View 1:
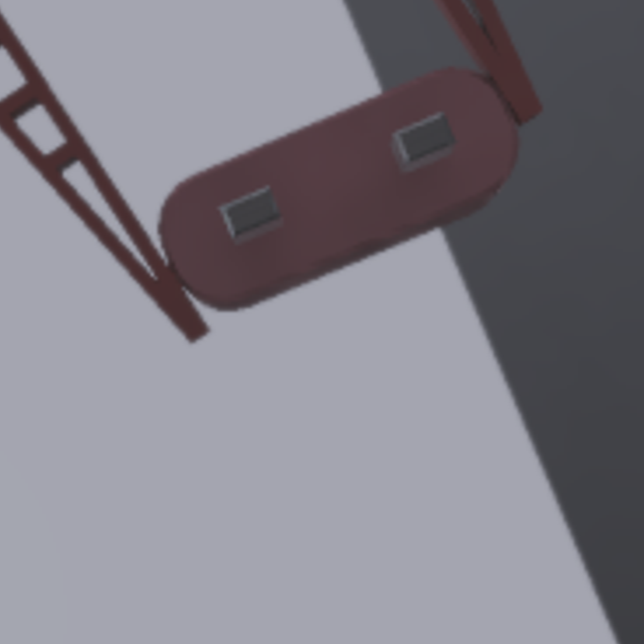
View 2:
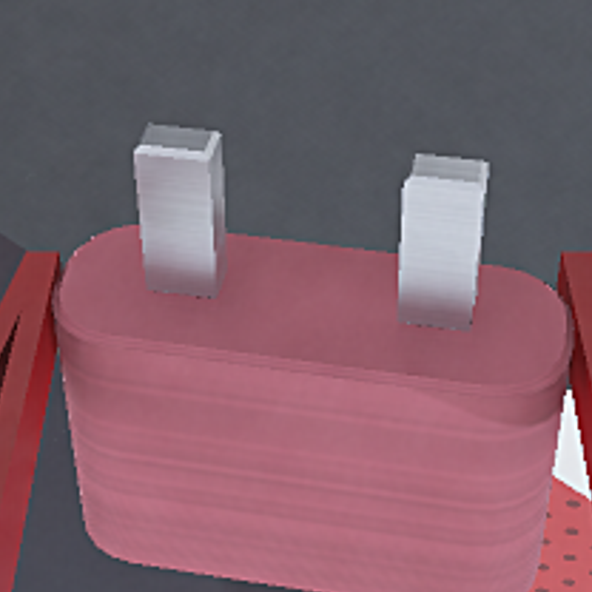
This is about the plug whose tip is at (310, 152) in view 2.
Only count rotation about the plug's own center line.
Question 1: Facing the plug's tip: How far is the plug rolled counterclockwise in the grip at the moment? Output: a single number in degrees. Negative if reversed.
-11
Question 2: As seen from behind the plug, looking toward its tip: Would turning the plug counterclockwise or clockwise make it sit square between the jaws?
Clockwise
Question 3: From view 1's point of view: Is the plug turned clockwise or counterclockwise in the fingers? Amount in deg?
11 degrees clockwise
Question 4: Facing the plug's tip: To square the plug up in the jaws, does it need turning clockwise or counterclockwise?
Counterclockwise
